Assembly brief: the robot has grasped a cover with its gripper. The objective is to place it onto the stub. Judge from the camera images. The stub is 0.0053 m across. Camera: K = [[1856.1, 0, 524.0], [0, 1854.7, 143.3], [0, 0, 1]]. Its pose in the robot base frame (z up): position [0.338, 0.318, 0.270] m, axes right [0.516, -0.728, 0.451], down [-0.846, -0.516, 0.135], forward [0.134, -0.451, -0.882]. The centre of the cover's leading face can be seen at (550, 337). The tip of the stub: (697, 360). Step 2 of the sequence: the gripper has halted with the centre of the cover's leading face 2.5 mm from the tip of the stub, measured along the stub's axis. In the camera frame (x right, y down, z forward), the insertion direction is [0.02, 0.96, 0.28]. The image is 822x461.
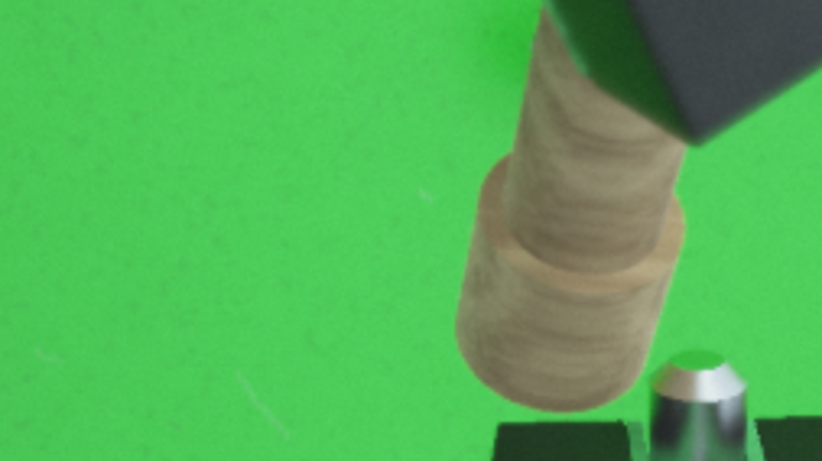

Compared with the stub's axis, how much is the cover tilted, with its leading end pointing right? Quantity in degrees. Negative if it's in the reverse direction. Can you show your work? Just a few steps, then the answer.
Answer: Leading end at (550, 337)
10 mm back along its center line: (583, 205)
If it were straight, that would be at (547, 149)
The difference has a component of 38.6 px right
At about 20.71 px/mm, that's 38.6 / 20.71 = 1.9 mm
Its rear end leans asin(1.9 / 10) = 11° that way, so its leading end points left
So: -11
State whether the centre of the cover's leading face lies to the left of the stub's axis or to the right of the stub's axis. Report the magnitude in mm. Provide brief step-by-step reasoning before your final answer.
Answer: Leading end at (550, 337), stub at (697, 360)
Gap along the axis ≈ 2.5 mm
Pushed straight on, it lands at (551, 382)
Its miss has a component of 146.6 px left
Scale that way ≈ 19.27 px/mm
Offset = 146.6 / 19.27 = 7.6 mm
So: Left, 7.6 mm
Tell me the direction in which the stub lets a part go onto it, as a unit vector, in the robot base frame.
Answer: [-0.76, -0.64, -0.11]
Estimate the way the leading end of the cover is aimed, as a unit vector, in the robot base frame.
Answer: [-0.57, -0.57, -0.59]
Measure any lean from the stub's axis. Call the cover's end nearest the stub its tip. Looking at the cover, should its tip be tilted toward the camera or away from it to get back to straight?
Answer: toward
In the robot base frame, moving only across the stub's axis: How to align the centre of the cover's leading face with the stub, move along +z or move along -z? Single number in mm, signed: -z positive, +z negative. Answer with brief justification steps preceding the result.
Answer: Move right ≈ 7.6 mm, along [0.51, -0.70, 0.50]
Move to the far side ≈ 3.0 mm, along [0.39, -0.32, -0.86]
z: 7.6 × 0.5 + 3.0 × -0.86 = 1.2 mm
So: -1.2
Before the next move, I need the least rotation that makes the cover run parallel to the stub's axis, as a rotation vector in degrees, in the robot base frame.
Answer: [-19, 23, -4]
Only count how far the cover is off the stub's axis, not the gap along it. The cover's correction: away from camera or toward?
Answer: Away from the camera.
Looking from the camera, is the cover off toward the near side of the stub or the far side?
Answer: Near side
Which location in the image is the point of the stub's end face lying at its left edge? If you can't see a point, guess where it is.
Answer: (670, 359)
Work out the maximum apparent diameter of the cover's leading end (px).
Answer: 195 px
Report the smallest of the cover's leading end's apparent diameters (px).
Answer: 150 px
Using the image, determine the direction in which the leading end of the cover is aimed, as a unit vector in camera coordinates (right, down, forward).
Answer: [-0.15, 0.70, 0.70]
